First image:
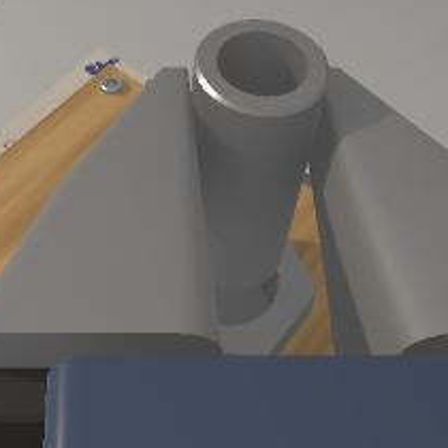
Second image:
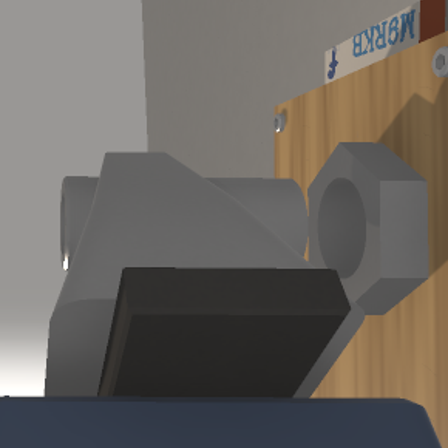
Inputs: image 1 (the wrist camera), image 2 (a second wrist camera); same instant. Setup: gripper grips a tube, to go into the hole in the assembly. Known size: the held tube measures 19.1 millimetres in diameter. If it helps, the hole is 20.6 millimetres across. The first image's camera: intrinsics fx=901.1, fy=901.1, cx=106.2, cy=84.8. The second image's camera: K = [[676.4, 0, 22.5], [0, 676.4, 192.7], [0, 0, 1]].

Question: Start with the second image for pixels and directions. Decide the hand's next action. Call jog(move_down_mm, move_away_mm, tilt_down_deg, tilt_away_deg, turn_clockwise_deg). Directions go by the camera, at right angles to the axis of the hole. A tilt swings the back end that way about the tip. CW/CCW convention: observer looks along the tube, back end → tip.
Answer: jog(0.5, -0.1, 0, 0, 0)
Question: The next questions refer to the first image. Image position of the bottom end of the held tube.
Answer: (229, 242)
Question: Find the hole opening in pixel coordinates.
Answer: (222, 275)
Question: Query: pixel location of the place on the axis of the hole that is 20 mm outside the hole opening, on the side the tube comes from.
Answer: (234, 213)
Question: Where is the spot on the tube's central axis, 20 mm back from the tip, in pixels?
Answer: (242, 173)
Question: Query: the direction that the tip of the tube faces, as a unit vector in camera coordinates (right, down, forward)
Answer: [0.00, 0.68, 0.73]
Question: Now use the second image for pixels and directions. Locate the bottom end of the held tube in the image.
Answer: (288, 225)
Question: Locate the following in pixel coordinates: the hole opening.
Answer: (340, 228)
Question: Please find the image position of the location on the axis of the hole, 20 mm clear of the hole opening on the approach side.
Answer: (241, 227)
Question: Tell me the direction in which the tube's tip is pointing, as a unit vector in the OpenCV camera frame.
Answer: [1.00, 0.01, 0.01]
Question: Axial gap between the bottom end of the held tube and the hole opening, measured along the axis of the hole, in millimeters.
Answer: 10.6 mm
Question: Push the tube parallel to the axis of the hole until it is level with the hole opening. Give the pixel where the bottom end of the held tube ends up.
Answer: (339, 225)
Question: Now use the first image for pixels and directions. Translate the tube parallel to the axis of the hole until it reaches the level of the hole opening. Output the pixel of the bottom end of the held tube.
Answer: (224, 273)
